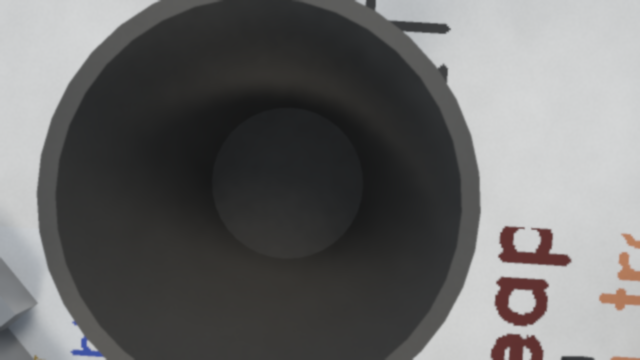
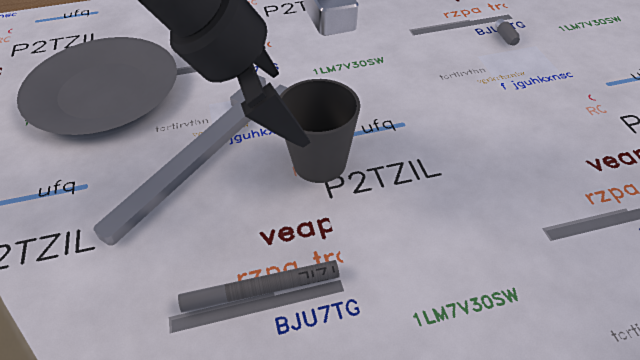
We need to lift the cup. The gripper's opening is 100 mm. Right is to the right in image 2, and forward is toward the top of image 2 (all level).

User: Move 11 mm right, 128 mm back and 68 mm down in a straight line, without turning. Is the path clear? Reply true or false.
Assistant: false
